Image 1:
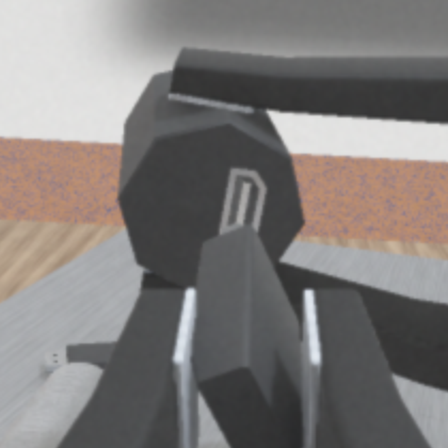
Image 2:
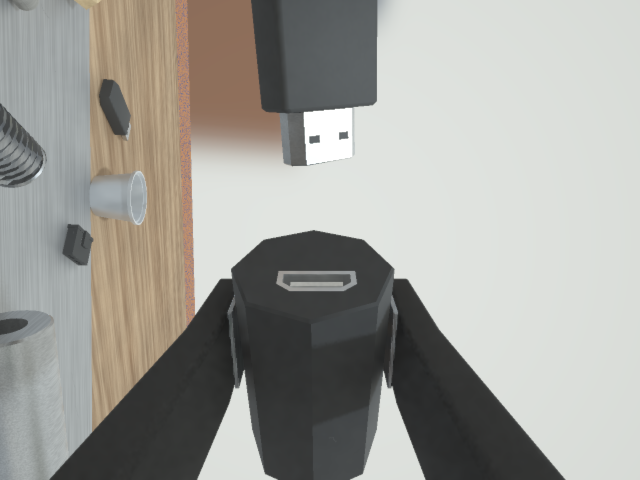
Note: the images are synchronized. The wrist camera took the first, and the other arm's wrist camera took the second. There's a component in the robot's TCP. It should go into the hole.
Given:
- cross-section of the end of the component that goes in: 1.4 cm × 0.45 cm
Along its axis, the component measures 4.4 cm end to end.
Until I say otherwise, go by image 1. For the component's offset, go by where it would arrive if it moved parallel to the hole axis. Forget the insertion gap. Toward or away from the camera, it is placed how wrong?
Too much toward the camera
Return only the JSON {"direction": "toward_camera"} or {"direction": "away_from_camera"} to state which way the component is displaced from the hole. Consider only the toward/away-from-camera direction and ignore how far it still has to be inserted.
{"direction": "toward_camera"}
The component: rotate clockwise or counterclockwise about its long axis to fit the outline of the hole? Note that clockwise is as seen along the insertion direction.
clockwise
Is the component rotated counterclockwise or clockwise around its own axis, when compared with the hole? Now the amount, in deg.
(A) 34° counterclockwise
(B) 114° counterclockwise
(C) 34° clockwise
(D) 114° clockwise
A
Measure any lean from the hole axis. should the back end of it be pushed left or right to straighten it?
right
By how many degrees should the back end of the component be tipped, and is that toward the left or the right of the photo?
8°, toward the right.
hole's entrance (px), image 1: (242, 211)
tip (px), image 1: (252, 259)
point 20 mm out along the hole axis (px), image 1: (254, 253)
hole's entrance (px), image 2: (316, 280)
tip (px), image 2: (323, 160)
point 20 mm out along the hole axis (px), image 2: (316, 192)
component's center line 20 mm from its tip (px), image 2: (317, 37)
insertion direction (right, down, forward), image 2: [0.00, 0.87, 0.48]
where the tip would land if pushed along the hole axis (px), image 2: (322, 277)
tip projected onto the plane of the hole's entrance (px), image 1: (236, 204)
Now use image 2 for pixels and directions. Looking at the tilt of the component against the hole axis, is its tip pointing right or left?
right
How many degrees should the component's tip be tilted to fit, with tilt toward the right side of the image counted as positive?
-3°
